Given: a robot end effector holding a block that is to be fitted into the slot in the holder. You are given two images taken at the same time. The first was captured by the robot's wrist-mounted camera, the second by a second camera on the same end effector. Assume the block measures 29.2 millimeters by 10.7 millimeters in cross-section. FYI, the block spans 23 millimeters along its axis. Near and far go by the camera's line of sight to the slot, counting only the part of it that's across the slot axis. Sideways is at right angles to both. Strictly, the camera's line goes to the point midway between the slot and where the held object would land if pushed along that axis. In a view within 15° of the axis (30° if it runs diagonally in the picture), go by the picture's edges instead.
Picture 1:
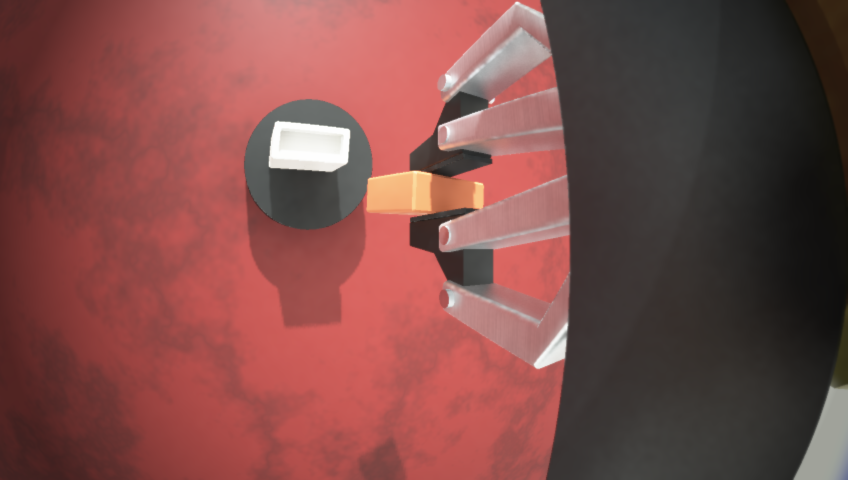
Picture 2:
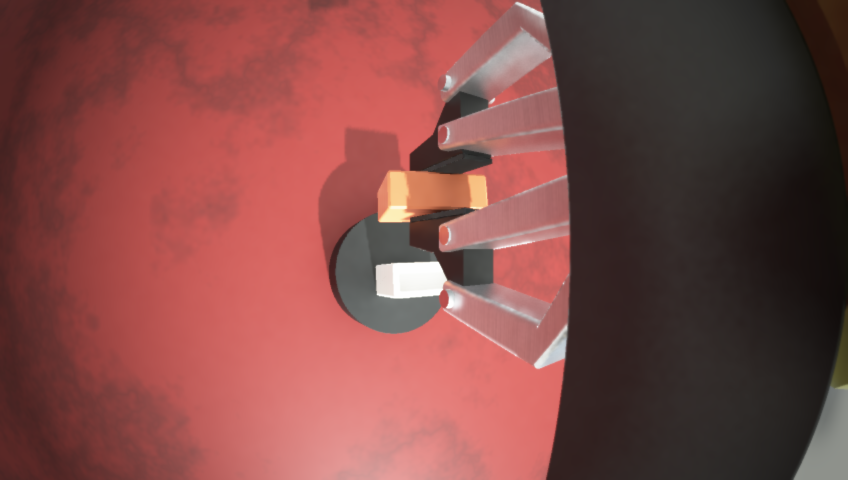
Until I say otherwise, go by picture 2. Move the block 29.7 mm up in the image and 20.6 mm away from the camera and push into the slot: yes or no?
No. That move goes the wrong way. Swing the block's back end 11.5° away from the camera, pivoting on its leading end. Shift the block 29.7 mm down in the image and 20.6 mm away from the camera. Then slide it straight in.
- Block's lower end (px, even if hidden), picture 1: (403, 198)
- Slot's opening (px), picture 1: (311, 142)
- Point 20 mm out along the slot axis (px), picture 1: (321, 131)
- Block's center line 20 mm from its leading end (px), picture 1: (445, 196)
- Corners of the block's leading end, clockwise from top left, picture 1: (368, 180), (433, 188), (432, 214), (367, 210)
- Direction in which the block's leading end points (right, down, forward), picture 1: [-0.68, -0.07, 0.73]
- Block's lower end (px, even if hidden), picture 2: (419, 206)
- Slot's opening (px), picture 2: (426, 279)
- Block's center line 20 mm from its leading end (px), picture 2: (437, 192)
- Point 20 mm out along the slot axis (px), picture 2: (447, 279)
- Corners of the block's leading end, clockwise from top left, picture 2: (379, 192), (456, 194), (458, 220), (379, 220)
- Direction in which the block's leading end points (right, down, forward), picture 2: [-0.28, 0.10, 0.96]
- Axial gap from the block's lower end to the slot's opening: 45.3 mm
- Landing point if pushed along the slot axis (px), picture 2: (378, 225)
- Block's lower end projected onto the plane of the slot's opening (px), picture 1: (359, 203)
